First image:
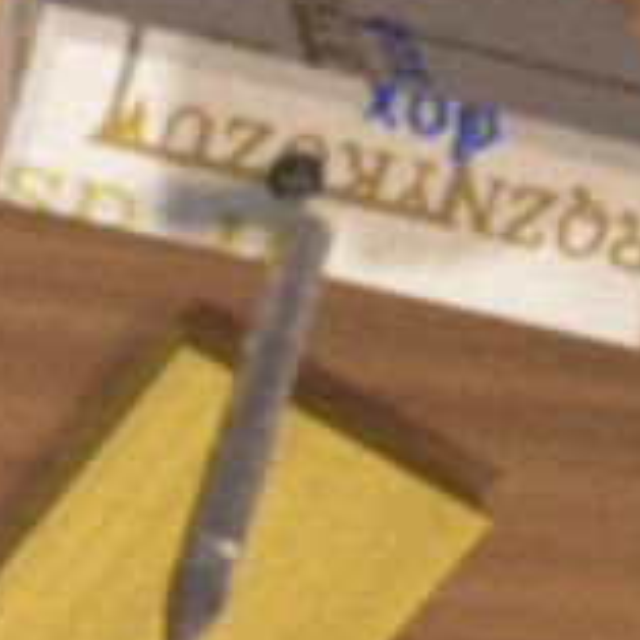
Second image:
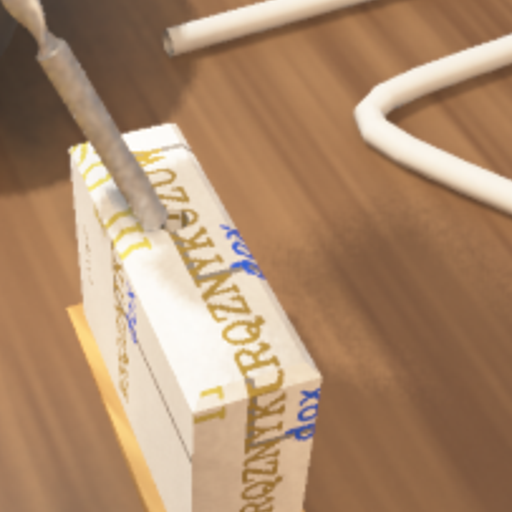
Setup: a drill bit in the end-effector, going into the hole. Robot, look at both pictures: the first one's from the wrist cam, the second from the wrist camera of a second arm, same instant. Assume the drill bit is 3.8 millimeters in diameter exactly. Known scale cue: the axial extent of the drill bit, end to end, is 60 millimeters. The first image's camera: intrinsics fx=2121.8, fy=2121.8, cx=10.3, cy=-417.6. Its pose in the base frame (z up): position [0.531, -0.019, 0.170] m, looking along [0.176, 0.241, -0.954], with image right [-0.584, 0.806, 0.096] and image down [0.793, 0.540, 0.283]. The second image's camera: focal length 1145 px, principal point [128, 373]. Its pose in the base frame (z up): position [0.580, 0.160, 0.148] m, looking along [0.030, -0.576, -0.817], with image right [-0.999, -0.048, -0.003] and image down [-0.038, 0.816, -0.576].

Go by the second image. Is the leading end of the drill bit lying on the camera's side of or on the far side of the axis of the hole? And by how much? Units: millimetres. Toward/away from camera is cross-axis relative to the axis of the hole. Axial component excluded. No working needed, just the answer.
2.4 mm to the camera's side
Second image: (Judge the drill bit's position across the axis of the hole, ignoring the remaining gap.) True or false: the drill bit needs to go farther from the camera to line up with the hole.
True
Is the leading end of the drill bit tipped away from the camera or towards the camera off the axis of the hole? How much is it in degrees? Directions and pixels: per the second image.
8 degrees towards
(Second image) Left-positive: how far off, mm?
2.0 mm
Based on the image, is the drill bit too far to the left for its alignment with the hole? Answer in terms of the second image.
Yes
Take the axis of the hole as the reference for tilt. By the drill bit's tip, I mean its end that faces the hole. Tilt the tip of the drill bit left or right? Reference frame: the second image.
Left
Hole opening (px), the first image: [295, 176]
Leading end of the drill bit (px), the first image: [309, 227]
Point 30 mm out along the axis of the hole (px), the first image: [365, 448]
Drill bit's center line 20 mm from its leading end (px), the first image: [237, 462]
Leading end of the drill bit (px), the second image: [156, 222]
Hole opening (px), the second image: [172, 220]
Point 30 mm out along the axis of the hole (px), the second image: [171, 16]
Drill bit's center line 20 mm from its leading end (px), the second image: [79, 95]
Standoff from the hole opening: 1.8 mm
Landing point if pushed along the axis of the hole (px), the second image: [156, 232]
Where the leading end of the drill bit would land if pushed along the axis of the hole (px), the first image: [306, 213]
